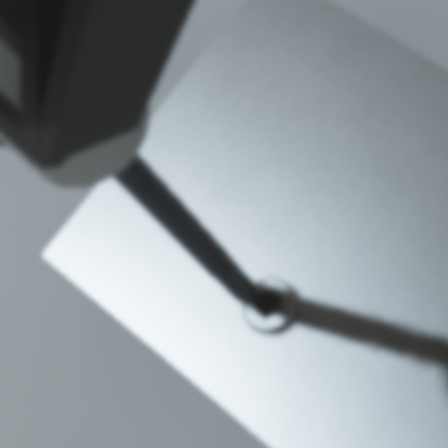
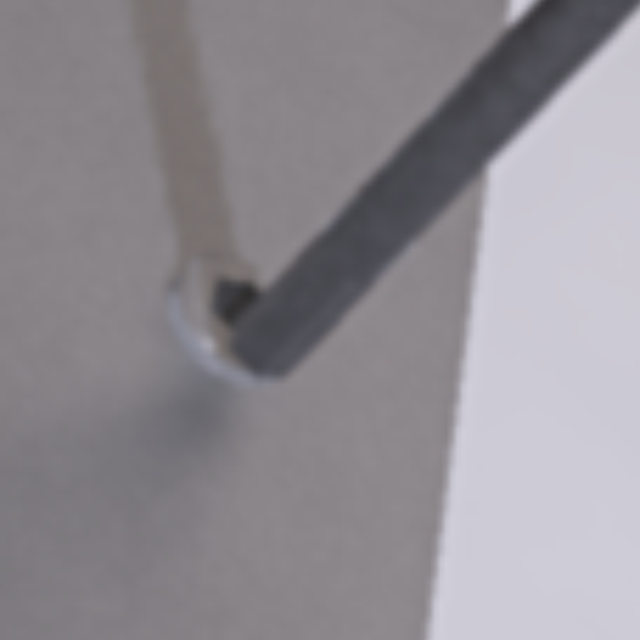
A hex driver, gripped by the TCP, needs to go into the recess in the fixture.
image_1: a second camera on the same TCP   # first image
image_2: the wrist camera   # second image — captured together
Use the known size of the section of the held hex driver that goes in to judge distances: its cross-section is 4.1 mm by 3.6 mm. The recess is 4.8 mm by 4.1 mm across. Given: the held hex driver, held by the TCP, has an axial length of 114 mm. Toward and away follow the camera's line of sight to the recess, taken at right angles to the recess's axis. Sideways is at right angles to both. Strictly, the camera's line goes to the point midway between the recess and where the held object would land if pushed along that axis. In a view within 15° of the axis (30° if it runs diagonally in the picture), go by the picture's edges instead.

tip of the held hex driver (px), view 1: (243, 290)
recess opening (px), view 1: (267, 303)
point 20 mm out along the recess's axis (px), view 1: (218, 253)
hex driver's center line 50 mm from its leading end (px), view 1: (99, 139)
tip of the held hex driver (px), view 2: (257, 353)
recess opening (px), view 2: (246, 310)
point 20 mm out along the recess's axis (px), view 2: (444, 106)
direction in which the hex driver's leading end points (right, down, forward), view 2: [-0.64, 0.52, 0.57]
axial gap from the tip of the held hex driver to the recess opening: 0.0011 m
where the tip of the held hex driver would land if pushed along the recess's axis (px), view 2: (247, 364)
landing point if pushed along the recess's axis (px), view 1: (246, 293)
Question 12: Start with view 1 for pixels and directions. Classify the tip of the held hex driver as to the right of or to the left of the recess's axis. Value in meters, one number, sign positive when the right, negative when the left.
-0.0031
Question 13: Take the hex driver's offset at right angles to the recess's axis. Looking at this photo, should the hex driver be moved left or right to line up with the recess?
It should be moved right.
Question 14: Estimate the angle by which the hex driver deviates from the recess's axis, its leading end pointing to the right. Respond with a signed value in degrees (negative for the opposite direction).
-1
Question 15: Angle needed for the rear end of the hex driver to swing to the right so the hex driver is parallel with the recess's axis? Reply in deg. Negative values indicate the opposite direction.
-1
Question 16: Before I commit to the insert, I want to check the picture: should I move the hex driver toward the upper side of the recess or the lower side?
Move it toward the lower side in the picture.
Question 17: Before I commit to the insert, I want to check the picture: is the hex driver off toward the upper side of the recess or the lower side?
It's off toward the upper side in the picture.
